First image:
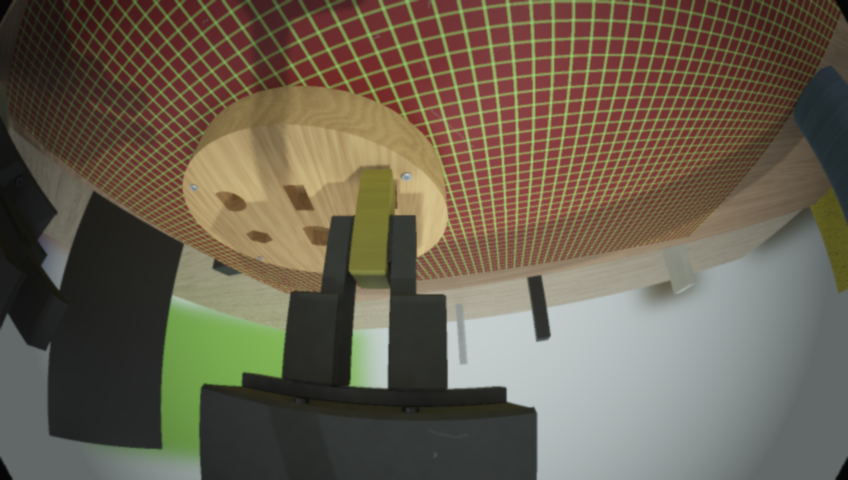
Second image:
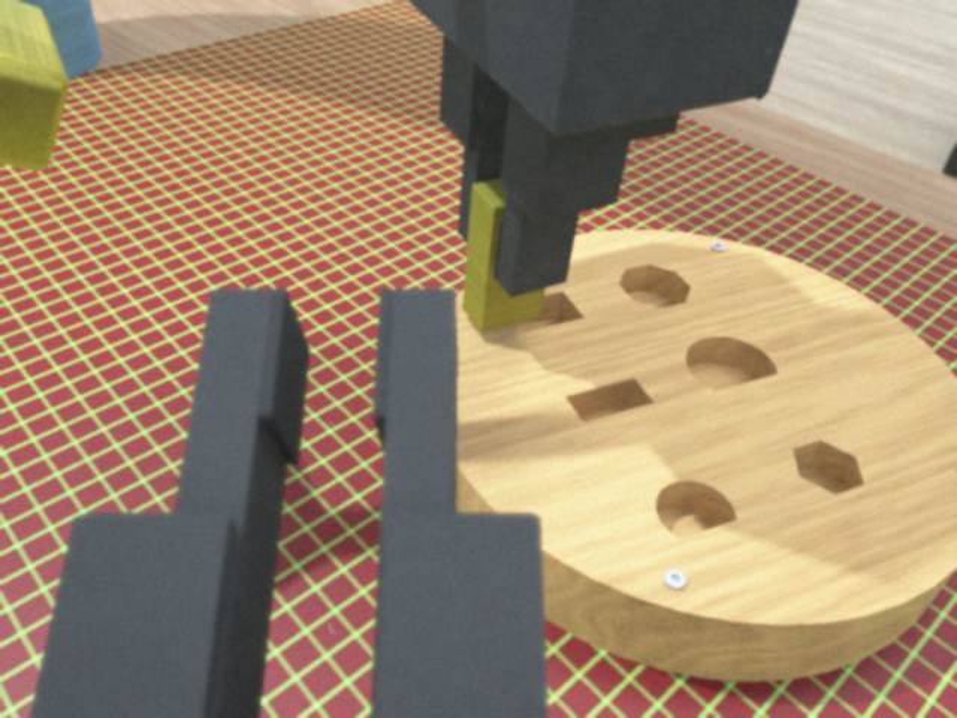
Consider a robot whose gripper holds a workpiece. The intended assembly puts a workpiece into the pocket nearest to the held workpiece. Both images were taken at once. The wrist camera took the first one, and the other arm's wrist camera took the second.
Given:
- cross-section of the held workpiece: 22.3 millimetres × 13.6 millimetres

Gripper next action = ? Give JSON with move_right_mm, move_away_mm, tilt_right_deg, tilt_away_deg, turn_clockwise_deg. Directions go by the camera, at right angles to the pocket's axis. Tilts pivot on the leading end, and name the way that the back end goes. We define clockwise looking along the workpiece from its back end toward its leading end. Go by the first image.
{"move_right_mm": 1.4, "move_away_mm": 15.5, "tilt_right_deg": 2, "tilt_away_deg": 0, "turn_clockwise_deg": 4}

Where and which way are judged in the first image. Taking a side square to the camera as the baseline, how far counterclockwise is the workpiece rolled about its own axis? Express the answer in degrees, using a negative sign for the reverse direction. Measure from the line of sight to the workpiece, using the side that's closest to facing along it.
11
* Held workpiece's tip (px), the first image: (379, 183)
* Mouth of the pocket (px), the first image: (381, 196)
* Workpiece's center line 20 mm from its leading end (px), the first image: (376, 220)
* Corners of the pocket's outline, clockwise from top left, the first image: (364, 182), (396, 182), (397, 209), (368, 209)
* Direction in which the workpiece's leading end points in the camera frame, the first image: [0.00, -0.90, 0.44]
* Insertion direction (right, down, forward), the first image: [-0.04, -0.90, 0.44]
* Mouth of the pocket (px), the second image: (541, 311)
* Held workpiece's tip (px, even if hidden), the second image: (501, 313)
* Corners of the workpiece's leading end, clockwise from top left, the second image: (463, 309), (519, 294), (538, 317), (481, 333)
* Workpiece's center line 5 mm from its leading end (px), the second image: (502, 301)
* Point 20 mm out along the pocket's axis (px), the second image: (548, 262)
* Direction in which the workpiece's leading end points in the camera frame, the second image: [-0.08, 0.72, 0.69]
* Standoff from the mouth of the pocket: 3.2 mm
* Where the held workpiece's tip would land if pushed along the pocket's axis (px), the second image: (500, 321)
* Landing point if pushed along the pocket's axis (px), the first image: (380, 178)

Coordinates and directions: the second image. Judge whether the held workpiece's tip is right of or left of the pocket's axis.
Left

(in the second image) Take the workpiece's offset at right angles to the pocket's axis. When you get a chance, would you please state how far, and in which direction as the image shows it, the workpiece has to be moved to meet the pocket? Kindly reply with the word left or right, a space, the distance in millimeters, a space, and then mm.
right 13.4 mm
